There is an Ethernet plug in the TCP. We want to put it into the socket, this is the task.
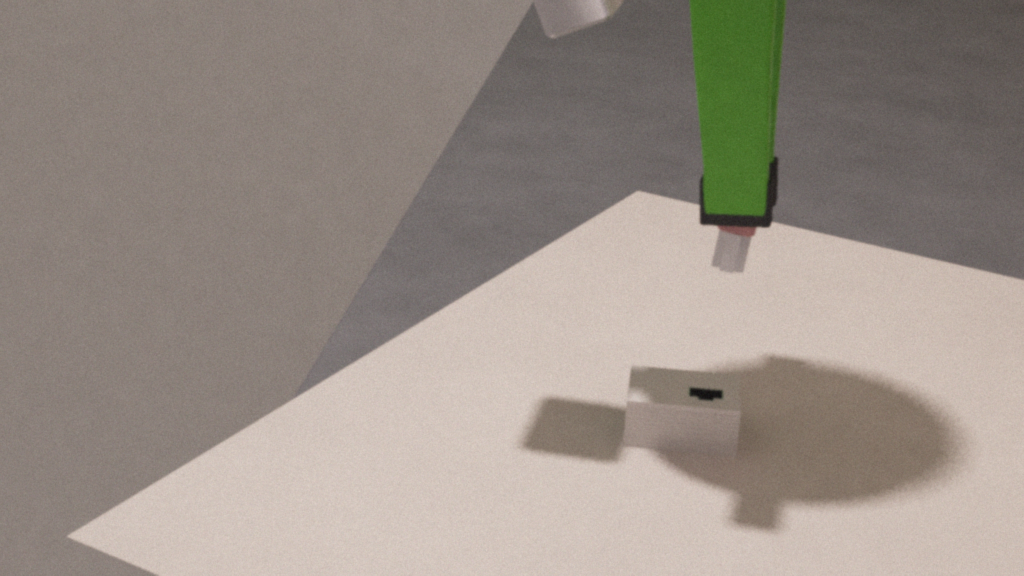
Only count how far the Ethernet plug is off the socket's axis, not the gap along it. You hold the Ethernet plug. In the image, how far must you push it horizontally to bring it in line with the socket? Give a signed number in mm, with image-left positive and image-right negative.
+3 mm

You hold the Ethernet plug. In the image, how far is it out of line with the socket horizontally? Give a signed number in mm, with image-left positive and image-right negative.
-3 mm

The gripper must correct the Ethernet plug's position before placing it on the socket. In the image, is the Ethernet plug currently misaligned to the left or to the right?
To the right

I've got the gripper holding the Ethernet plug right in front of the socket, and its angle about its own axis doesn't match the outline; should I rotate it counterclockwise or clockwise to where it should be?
Rotate it 6° counterclockwise.

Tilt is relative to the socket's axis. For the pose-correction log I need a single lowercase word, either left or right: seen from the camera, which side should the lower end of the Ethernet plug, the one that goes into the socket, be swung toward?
right
